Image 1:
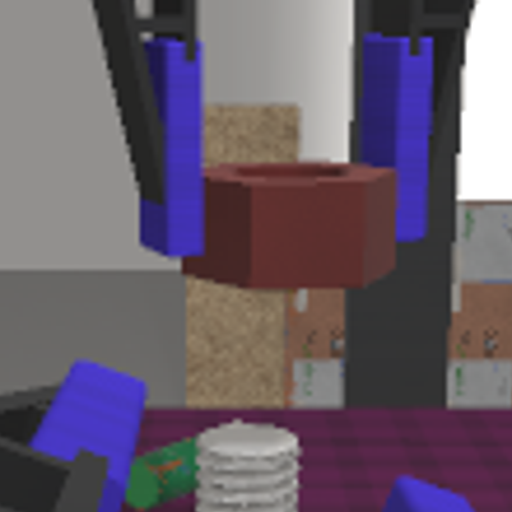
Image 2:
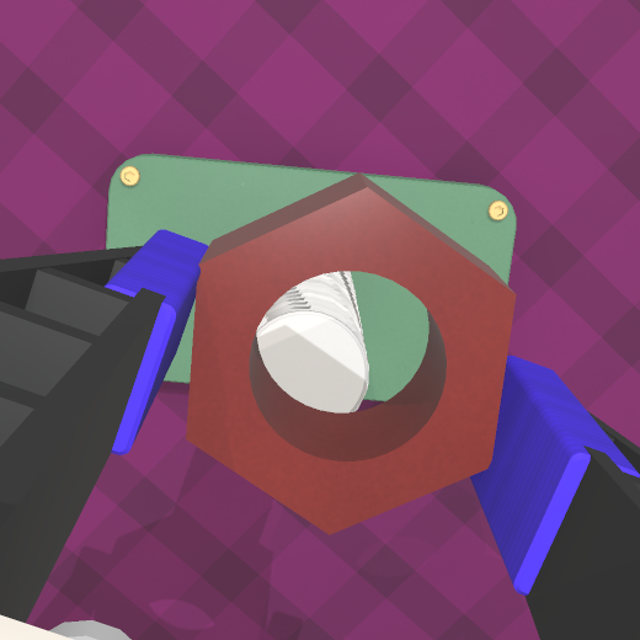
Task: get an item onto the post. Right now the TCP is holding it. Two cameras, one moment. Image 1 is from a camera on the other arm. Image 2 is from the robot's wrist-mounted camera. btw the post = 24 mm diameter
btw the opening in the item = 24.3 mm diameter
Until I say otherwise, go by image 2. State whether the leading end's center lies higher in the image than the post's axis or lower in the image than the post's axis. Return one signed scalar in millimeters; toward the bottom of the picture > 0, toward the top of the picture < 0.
-17.4
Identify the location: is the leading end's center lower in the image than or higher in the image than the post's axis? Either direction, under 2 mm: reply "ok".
Higher
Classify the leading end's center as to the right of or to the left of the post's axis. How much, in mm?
5.4 mm right
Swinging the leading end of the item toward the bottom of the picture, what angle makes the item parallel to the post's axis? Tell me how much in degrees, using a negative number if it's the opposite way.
0
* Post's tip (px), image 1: (247, 437)
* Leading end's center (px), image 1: (288, 272)
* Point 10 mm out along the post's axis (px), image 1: (247, 394)
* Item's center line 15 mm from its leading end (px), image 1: (290, 198)
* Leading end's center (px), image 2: (342, 330)
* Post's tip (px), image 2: (304, 373)
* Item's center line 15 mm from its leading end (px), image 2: (346, 357)
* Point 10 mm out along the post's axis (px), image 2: (304, 389)
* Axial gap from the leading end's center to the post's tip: 40.1 mm
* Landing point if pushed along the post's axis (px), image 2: (335, 278)
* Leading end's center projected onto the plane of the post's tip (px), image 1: (285, 458)
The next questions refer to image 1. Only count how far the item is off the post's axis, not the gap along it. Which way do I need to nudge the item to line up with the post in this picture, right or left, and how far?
Left, 8.5 mm
